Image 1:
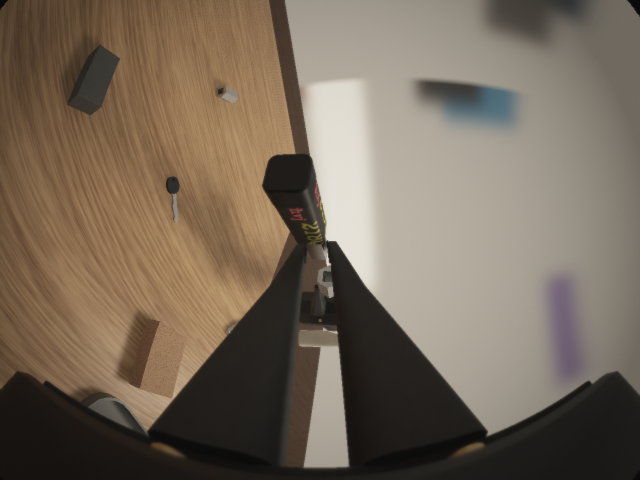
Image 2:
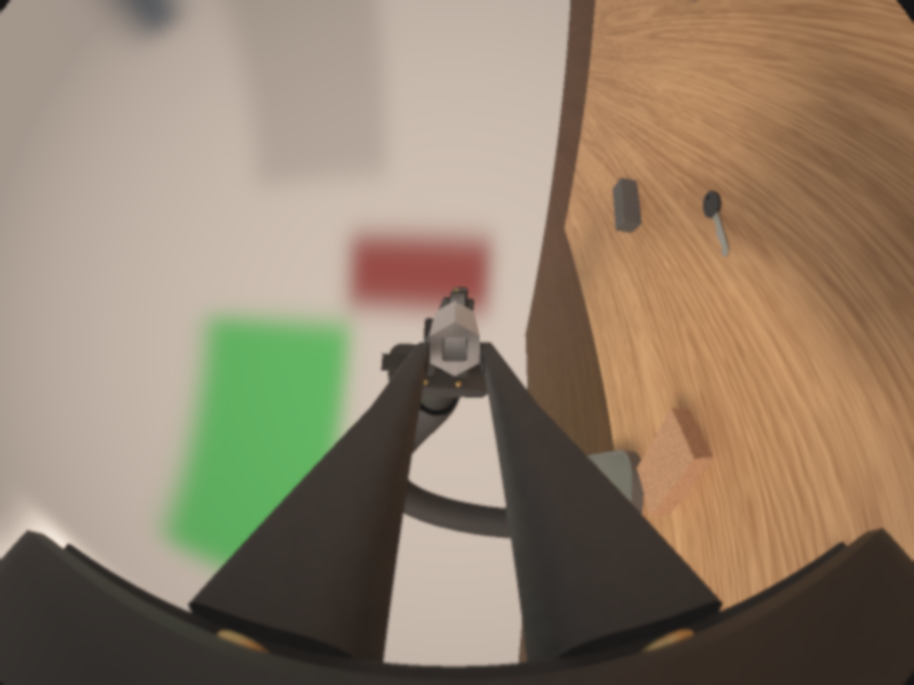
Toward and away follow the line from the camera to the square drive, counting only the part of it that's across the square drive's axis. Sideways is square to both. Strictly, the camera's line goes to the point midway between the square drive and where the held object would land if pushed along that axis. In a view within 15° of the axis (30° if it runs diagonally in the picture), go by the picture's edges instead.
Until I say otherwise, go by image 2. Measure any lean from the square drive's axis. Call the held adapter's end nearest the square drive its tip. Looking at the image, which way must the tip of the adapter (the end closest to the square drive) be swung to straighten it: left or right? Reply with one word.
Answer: right

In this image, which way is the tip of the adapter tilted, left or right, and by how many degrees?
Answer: Left, 2 degrees

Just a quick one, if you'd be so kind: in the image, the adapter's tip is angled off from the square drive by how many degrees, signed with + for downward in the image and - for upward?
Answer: -6°

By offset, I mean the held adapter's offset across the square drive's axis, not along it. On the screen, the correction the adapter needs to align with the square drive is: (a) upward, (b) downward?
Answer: (a) upward
